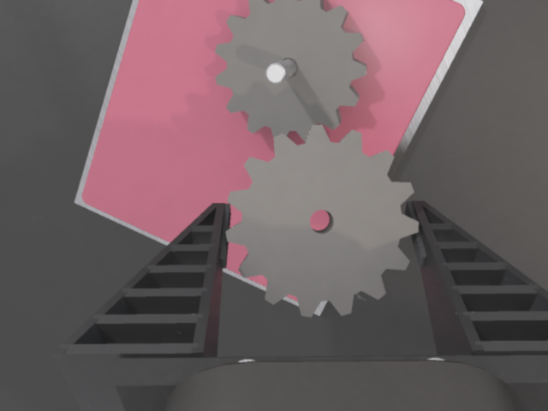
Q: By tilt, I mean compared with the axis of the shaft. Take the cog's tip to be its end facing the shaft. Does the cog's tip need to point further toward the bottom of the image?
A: No
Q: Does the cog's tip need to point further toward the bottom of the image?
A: No
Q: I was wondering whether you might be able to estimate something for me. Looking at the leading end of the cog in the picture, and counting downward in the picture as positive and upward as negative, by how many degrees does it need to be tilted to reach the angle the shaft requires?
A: -17°
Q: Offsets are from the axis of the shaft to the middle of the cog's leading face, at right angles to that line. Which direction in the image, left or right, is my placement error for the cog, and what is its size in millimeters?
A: Right, 14.1 mm
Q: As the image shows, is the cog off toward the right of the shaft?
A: Yes
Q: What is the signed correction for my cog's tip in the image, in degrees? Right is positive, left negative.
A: 9°
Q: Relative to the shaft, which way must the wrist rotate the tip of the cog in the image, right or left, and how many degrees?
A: Right, 9 degrees
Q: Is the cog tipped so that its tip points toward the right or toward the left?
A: Its tip points toward the left.
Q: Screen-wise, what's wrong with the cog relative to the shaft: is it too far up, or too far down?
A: It's too far down on the screen.
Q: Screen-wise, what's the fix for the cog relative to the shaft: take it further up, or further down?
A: Take it further up on the screen.
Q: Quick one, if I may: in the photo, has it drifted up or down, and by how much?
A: Down, 38.7 mm
